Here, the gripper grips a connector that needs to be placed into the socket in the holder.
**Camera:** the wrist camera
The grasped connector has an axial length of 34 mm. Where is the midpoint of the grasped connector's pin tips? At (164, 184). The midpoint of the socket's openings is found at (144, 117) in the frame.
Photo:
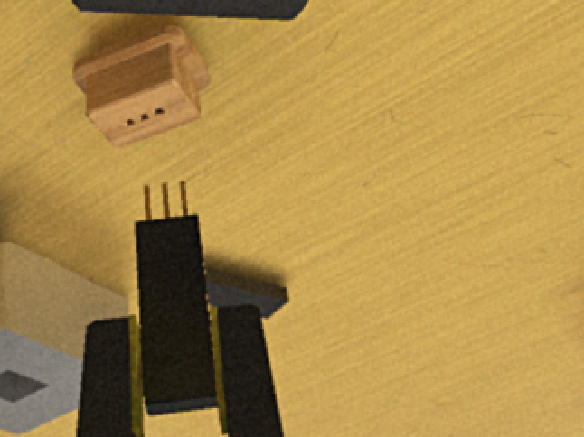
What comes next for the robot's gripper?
Swing the connector's back end 3° farther from the camera, pivoting on its tip. Twist it 21° counterclockwise, as seen from its back end. Move the connector 2.4 mm left and 1.1 mm farther from the camera. Then push it straight in.

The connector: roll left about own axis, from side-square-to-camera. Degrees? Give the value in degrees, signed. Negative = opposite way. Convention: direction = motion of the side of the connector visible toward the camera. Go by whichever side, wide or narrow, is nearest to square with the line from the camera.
4

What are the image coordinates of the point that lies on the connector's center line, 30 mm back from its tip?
(179, 375)

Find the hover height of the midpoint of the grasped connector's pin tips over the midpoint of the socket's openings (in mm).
13.9 mm

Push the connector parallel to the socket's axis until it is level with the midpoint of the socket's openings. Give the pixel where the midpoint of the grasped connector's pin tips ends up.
(160, 111)
